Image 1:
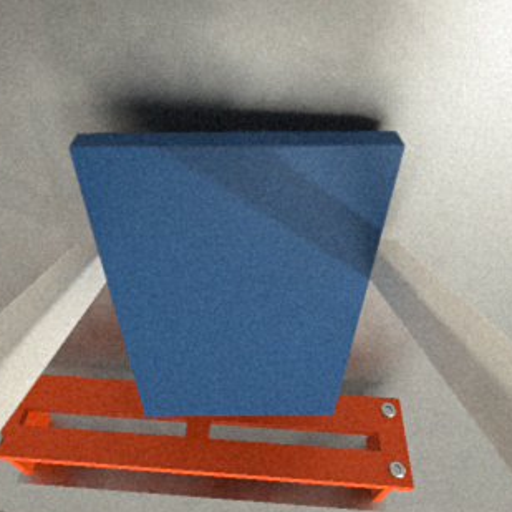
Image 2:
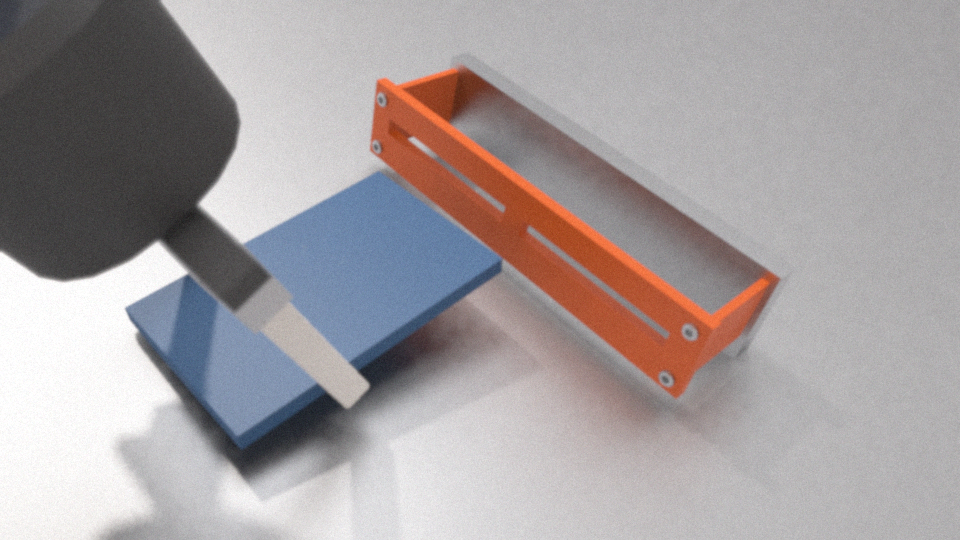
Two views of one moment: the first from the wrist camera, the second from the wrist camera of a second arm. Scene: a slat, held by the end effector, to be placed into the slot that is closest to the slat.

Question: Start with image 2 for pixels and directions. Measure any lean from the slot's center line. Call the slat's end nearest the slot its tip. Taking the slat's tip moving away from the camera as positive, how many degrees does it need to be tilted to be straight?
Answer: 6°
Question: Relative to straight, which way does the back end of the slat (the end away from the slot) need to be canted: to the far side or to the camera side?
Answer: Camera side
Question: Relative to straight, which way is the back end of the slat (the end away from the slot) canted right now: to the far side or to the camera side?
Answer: Far side
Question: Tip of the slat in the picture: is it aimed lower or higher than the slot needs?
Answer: higher
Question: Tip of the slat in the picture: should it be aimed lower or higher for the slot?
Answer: lower
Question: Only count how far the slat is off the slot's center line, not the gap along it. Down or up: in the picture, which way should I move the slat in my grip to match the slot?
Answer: up
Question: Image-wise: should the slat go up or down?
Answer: Up
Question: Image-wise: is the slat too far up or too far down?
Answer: Too far down
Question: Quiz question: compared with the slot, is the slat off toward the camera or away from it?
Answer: Toward it
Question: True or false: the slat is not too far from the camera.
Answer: True
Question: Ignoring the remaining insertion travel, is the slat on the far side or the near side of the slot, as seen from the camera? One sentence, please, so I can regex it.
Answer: It is on the near side.
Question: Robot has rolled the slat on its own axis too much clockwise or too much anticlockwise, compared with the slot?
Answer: anticlockwise
